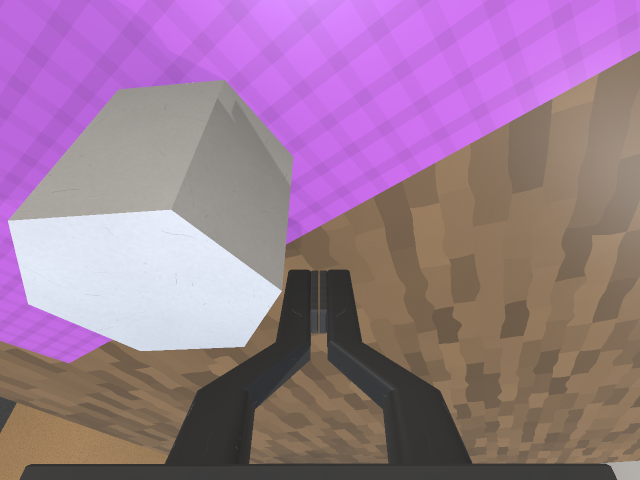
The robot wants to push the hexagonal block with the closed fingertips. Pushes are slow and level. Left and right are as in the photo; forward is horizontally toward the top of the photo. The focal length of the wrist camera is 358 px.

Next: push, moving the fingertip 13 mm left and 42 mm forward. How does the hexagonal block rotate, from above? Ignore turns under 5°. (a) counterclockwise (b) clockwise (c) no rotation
a

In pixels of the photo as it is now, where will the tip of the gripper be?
[261, 171]

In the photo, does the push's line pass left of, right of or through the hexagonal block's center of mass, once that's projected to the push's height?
Right of it
